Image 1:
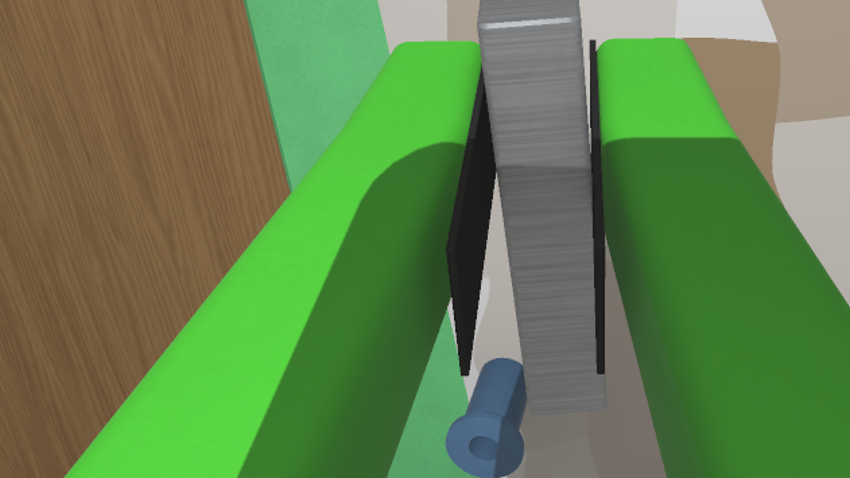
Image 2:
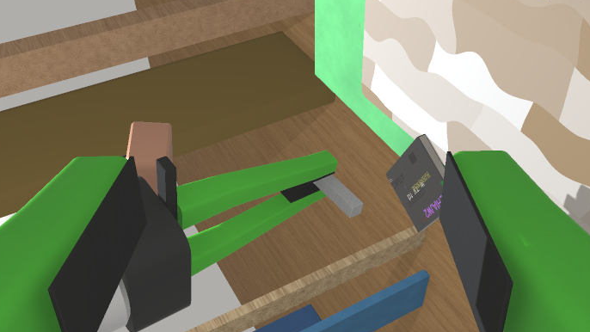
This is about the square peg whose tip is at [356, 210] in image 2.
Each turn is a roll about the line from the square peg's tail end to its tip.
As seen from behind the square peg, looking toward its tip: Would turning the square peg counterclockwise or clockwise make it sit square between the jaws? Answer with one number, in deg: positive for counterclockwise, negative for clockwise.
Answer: -2

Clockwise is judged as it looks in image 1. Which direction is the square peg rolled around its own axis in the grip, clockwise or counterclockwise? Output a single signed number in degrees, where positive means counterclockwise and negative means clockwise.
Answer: 2
